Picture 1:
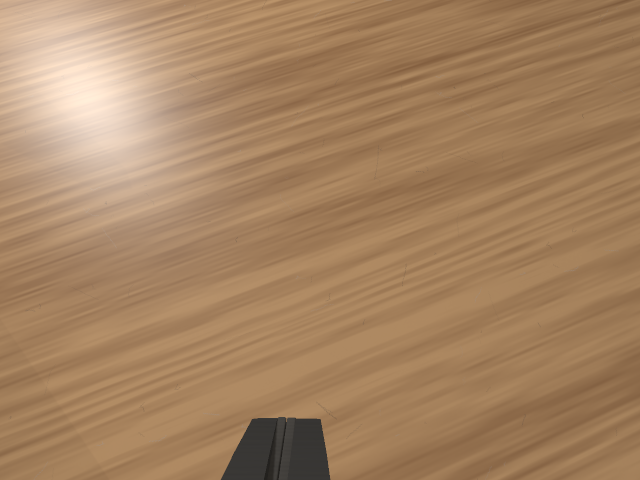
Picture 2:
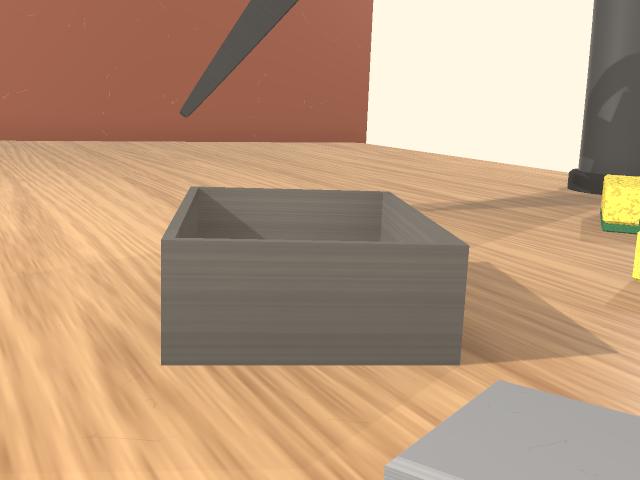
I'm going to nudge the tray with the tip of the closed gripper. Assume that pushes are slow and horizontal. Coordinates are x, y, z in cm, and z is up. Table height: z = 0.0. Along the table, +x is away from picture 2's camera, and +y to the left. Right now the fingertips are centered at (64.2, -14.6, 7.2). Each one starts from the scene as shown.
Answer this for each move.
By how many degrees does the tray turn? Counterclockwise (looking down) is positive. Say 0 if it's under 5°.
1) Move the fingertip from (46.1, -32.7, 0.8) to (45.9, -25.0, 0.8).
0
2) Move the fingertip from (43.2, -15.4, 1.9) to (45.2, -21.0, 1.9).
0
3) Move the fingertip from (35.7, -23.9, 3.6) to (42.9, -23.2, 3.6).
0
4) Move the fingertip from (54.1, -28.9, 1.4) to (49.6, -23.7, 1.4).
18
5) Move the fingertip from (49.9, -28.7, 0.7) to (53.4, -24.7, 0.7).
15
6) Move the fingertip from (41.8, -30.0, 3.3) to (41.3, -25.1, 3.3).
-17
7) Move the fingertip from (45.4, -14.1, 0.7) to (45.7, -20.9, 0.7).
0
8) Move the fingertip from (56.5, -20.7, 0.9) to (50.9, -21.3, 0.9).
0
